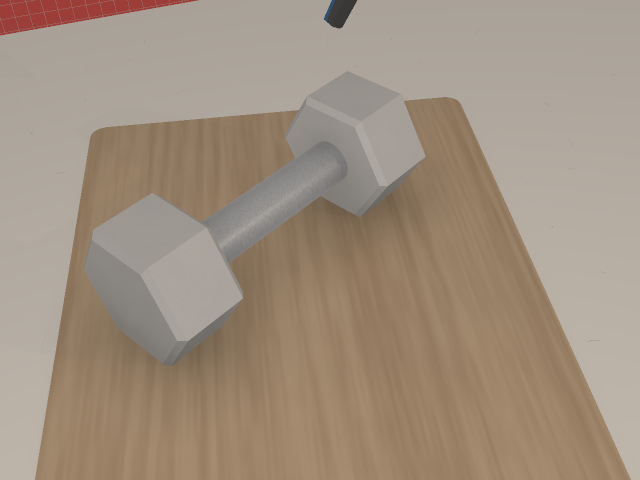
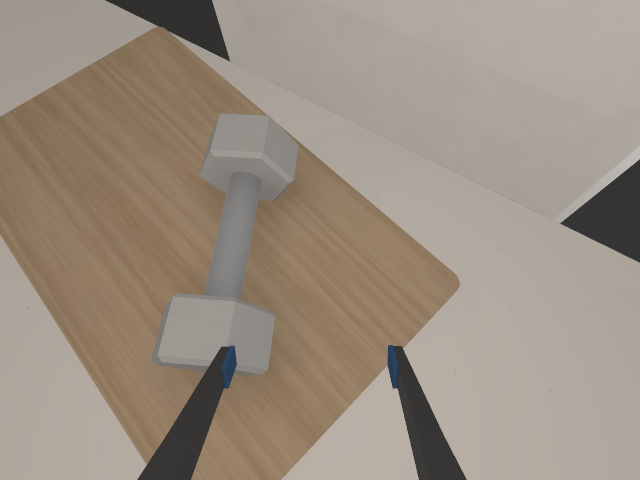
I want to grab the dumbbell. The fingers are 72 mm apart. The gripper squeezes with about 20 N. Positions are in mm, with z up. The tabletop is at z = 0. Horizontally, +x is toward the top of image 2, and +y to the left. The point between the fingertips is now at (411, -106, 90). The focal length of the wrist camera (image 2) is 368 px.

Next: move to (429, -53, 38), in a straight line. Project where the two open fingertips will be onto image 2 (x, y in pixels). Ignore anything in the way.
(174, 336) and (288, 335)

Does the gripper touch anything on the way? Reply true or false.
true

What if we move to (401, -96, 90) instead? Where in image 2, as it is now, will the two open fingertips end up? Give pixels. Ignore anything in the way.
(212, 375) and (367, 375)

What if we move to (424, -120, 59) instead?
(274, 336) and (402, 336)
